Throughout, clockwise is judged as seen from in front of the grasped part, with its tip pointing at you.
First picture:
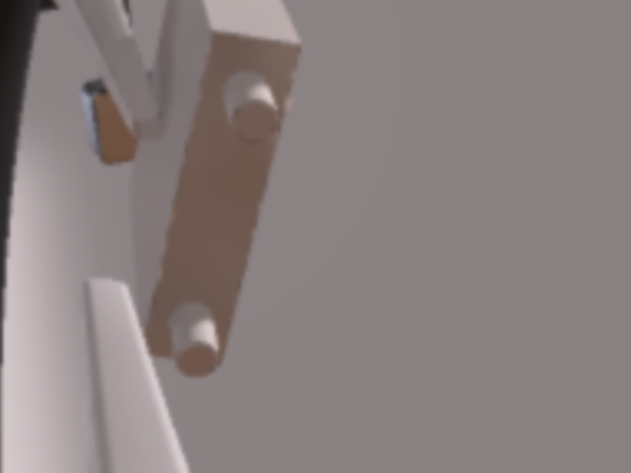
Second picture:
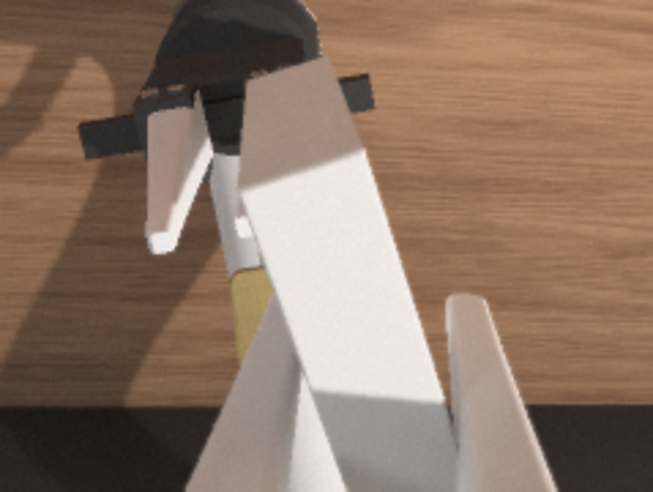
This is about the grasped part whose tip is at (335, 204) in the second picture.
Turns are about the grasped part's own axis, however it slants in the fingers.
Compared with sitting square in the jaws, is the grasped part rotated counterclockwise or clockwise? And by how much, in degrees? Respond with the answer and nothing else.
clockwise, 18°
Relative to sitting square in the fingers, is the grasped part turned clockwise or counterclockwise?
clockwise
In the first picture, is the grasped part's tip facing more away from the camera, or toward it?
toward
